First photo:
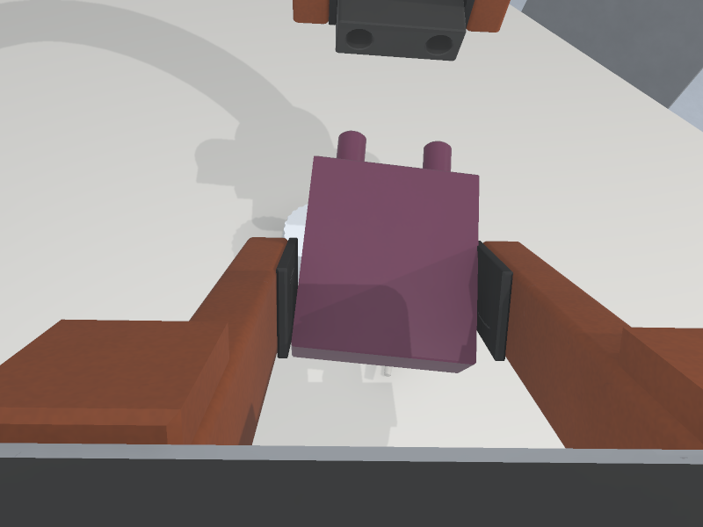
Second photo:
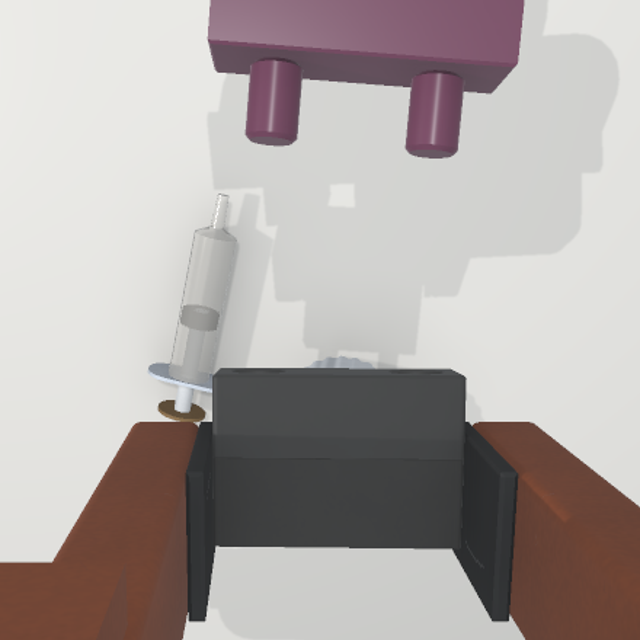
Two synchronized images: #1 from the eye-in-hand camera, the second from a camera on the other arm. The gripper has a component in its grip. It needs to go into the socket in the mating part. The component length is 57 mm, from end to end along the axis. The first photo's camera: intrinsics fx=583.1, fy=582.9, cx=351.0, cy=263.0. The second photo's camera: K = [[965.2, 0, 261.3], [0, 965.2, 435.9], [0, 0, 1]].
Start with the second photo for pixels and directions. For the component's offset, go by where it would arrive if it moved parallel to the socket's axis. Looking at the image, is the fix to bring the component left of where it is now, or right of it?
The fix is to bring it left.
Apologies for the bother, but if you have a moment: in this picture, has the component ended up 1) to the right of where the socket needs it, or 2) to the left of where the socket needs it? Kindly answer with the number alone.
1
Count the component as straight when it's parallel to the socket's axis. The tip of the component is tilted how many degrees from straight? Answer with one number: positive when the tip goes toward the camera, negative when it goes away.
+2.8°
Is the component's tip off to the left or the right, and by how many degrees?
The left, 4.3°
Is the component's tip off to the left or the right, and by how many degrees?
The left, 4.3°
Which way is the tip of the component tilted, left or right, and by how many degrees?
Left, 4.3 degrees
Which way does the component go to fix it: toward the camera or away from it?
Toward the camera, 1.8 mm.
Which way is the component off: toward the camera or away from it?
Away from the camera, 1.8 mm.
